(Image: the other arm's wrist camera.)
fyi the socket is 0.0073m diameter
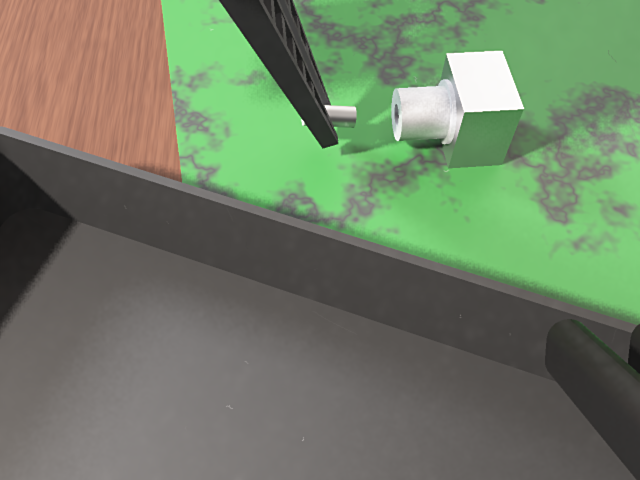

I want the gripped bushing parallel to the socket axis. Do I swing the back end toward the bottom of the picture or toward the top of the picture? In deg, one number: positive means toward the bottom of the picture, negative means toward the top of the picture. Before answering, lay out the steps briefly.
Tip at (353, 117)
10 mm back along its center line: (324, 115)
If it were straight, that would be at (324, 118)
The difference has a component of 2.8 px toward the top of the picture
At about 3.08 px/mm, that's 2.8 / 3.08 = 0.9 mm
Its back end leans asin(0.9 / 10) = 5° that way, so its tip points toward the bottom of the picture
So: 5
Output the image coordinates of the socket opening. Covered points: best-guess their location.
(396, 114)
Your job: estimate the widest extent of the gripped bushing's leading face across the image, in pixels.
21
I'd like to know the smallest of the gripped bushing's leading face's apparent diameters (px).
5
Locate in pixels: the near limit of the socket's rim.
(398, 114)
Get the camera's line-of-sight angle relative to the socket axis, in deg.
79
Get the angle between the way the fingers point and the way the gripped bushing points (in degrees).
63
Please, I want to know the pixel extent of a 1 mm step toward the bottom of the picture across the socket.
3.0
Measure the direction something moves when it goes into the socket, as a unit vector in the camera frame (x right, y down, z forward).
[0.99, -0.07, 0.07]
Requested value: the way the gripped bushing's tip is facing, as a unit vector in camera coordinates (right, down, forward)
[0.98, 0.00, 0.19]
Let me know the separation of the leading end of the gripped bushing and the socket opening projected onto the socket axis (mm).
14.5
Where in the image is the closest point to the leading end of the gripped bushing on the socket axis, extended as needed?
(353, 117)
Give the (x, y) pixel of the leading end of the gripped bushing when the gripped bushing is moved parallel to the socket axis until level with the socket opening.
(396, 114)
